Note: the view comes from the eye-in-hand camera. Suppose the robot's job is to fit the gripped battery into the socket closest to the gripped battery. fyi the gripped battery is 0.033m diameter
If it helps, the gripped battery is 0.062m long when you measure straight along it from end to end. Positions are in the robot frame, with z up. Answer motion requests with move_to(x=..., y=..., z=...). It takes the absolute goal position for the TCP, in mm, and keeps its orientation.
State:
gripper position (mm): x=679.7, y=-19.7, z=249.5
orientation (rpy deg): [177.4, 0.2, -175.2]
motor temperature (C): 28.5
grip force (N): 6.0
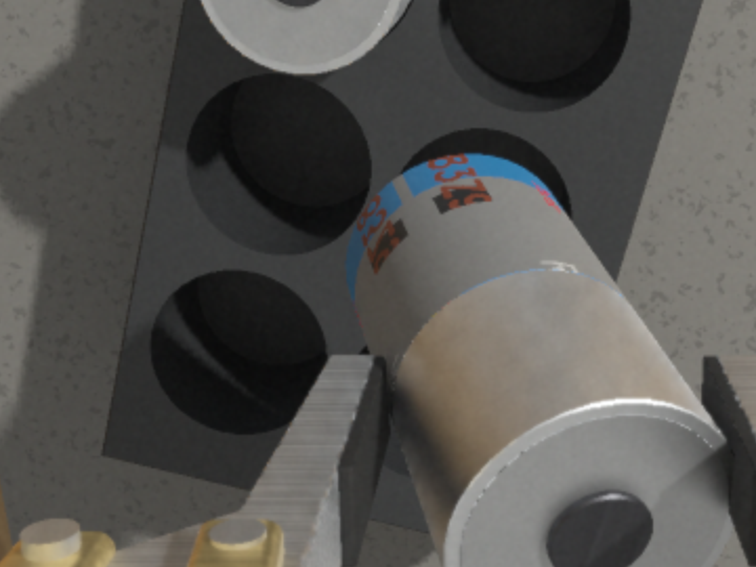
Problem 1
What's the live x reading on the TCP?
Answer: 679.7 mm
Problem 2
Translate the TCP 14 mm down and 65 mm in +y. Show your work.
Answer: Now at x=679.7, y=-19.7, z=249.5
Move by x=0.0, y=65.0, z=-14.0
x: 679.7 + 0.0 = 679.7
y: -19.7 + 65.0 = 45.3
z: 249.5 - 14.0 = 235.5
Answer: move_to(x=679.7, y=45.3, z=235.5)
